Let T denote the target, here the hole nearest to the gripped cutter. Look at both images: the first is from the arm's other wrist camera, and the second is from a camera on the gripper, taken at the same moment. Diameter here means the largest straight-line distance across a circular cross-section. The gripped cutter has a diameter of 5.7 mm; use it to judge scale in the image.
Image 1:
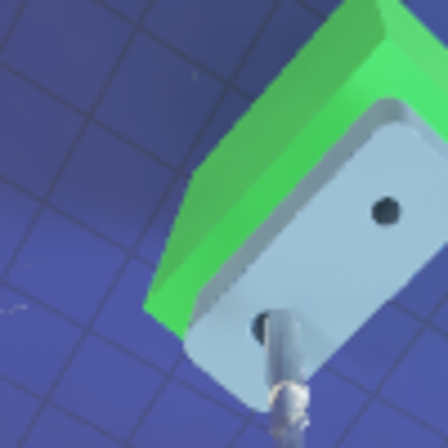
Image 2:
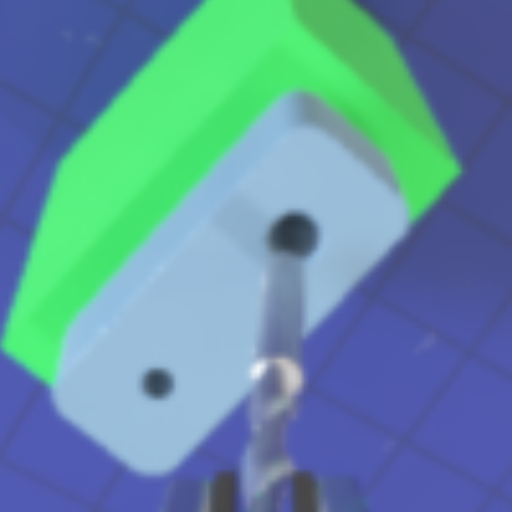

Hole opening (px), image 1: (271, 330)
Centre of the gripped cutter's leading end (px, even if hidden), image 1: (280, 323)
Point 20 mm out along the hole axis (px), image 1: (266, 378)
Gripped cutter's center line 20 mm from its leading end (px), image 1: (284, 368)
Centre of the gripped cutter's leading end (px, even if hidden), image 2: (284, 269)
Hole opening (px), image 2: (295, 239)
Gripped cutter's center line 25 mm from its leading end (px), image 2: (278, 351)
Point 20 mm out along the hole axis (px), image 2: (304, 293)
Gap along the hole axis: 4.0 mm
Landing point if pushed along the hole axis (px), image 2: (283, 259)
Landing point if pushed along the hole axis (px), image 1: (281, 315)
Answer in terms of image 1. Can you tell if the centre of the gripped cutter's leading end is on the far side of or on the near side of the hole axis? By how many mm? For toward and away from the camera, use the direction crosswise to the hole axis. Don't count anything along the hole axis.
3.1 mm to the near side
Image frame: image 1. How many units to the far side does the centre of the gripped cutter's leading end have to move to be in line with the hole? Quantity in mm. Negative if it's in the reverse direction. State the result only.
+3.1
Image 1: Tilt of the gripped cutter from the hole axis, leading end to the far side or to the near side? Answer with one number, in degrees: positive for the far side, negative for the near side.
+2
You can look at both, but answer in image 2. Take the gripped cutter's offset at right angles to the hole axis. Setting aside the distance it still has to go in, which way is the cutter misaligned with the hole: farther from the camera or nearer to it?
Farther
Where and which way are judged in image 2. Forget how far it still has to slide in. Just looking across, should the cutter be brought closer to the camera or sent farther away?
closer
